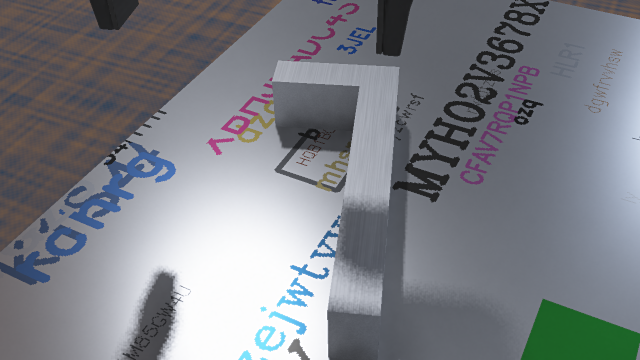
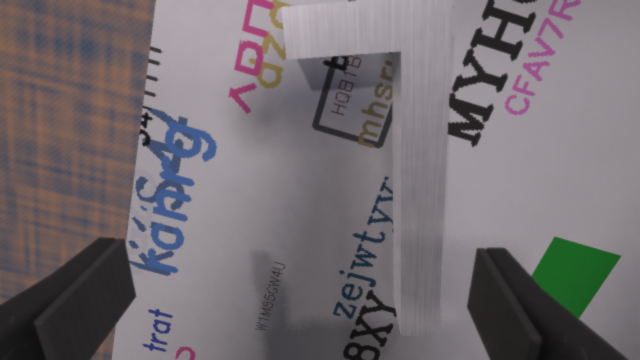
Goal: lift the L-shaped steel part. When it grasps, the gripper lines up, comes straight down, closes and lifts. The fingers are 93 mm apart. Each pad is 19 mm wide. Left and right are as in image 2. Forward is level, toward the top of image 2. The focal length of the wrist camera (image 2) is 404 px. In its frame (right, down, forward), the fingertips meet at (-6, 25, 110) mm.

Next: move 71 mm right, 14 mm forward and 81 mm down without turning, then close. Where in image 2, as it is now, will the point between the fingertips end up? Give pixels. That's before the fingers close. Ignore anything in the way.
(477, 141)

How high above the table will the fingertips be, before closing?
4 mm

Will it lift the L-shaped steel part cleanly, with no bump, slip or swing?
Yes

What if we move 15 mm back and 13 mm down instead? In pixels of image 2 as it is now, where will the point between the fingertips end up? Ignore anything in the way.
(303, 287)

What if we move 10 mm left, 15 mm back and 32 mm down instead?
(280, 255)

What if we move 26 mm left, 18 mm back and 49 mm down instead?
(245, 237)

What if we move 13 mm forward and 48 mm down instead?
(310, 166)

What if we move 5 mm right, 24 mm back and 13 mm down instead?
(319, 311)

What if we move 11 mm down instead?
(301, 250)

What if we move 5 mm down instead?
(300, 261)
